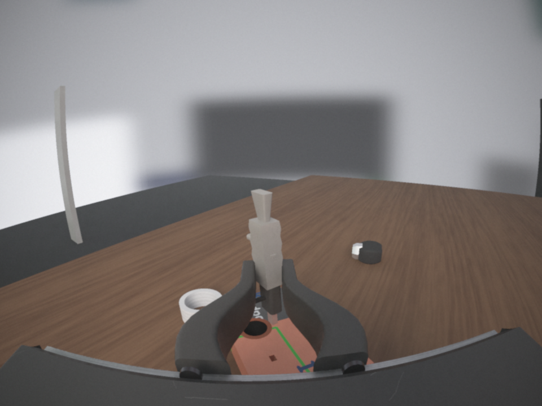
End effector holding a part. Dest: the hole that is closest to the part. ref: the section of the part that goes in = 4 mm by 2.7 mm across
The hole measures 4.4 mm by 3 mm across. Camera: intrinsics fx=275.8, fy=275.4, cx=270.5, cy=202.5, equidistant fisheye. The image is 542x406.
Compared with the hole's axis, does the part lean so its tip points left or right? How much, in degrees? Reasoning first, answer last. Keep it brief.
Tip at (272, 322)
50 mm back along its center line: (263, 220)
If it were straight, that would be at (269, 219)
The difference has a component of 5.5 px left
At about 2.59 px/mm, that's 5.5 / 2.59 = 2.1 mm
Its rear end leans asin(2.1 / 50) = 2° that way, so its tip points right
Final answer: 2 deg right
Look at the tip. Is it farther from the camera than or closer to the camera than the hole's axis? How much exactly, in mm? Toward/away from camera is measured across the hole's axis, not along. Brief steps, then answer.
Tip at (272, 322), hole at (272, 358)
Gap along the axis ≈ 26.4 mm
Pushed straight in, it lands at (274, 360)
Its miss has a component of 2.2 px closer to the camera
Scale that way ≈ 1.34 px/mm
Offset = 2.2 / 1.34 = 1.6 mm
Final answer: 1.6 mm closer
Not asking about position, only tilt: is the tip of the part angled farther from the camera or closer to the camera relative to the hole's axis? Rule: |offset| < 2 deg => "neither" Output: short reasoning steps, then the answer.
If it were straight, the part would be seen about 51° from end-on
It's seen about 50° from end-on
Its rear end leans 51 - 50 = 1° closer to the camera, so its tip points farther from the camera
Final answer: neither
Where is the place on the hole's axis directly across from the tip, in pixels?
(271, 320)
